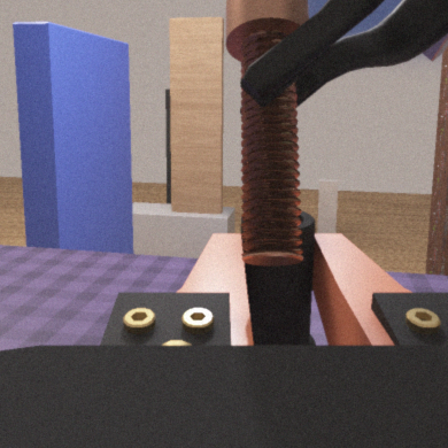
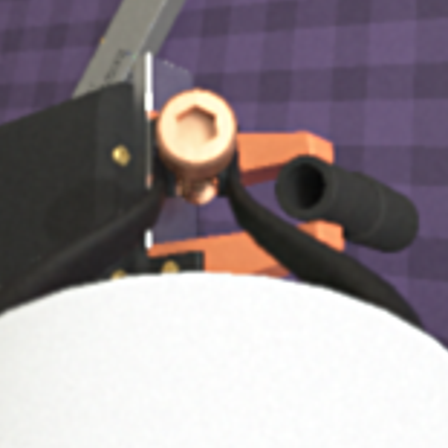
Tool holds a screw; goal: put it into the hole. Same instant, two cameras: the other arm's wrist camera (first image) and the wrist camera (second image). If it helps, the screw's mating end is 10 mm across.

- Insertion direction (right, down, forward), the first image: [0.00, 0.97, 0.25]
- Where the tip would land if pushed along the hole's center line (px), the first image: (271, 276)
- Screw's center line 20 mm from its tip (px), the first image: (269, 144)

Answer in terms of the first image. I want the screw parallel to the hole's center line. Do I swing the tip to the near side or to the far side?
Far side

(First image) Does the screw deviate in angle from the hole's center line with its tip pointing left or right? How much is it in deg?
Right, 3.0°
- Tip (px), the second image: (196, 186)
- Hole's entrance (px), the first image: (278, 217)
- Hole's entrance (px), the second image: (304, 186)
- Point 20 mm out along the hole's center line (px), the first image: (280, 125)
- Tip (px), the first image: (272, 261)
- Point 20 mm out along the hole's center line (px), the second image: (263, 169)
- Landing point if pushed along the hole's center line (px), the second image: (202, 187)

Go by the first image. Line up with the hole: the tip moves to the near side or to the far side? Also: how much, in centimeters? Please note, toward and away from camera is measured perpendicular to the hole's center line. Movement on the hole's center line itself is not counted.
Far side, 2.89 cm

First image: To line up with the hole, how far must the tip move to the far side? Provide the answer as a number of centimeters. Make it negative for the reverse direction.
+2.89
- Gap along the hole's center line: 0.27 cm
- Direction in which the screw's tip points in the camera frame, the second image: [0.00, 0.37, 0.93]
